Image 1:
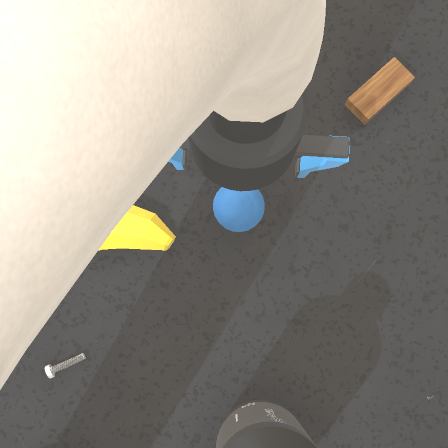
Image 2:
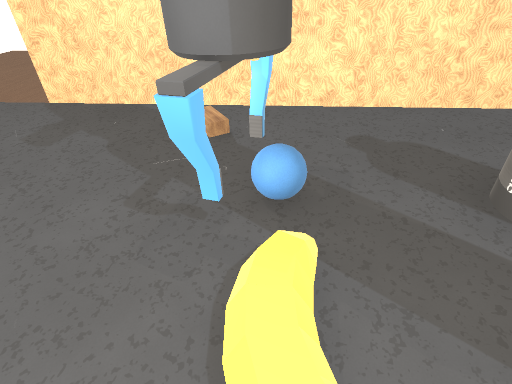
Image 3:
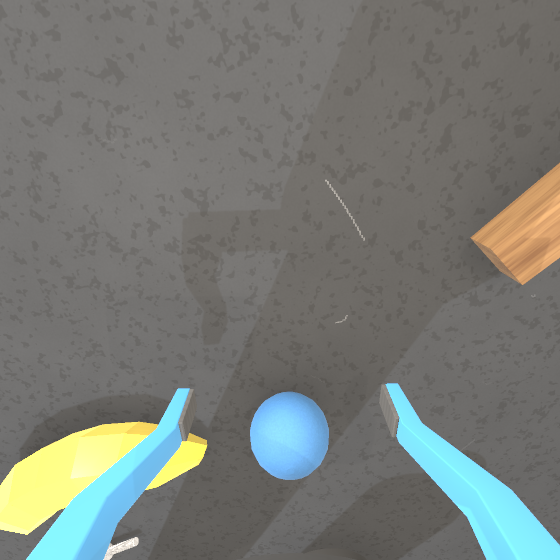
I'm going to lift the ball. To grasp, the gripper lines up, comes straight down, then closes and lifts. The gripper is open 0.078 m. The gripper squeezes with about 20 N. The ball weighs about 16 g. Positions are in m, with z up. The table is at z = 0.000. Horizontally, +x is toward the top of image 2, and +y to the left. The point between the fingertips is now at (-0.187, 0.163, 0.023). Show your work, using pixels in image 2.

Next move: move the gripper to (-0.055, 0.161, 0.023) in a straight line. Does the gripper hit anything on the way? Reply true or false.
Path of the gripper's tip: (238, 161) to (246, 99)
Height above the table: 0.023 m to 0.023 m
Nothing is in the way.
Answer: false
